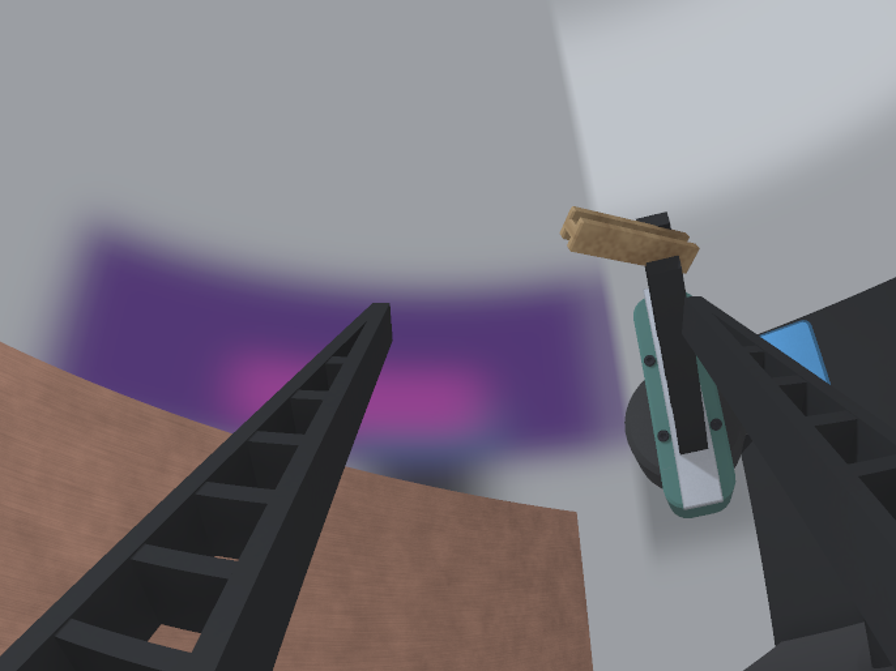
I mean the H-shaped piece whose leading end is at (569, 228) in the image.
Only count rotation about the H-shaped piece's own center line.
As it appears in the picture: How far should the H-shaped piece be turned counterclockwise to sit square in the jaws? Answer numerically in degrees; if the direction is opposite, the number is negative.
-25

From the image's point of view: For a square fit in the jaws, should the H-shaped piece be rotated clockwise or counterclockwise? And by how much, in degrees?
25° clockwise

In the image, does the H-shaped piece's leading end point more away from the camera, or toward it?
toward

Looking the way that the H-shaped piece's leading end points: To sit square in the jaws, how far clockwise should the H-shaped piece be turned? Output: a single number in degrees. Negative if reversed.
-25

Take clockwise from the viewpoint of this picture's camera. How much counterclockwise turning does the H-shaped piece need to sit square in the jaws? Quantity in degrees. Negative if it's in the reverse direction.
-25
